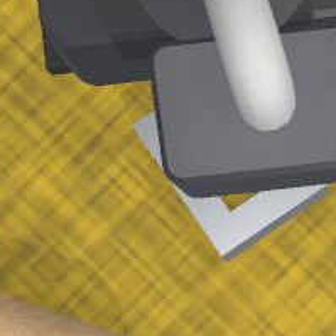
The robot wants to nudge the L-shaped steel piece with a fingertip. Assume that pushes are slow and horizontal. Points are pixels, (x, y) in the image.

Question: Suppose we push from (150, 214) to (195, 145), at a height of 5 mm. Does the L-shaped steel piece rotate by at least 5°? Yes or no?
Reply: Yes
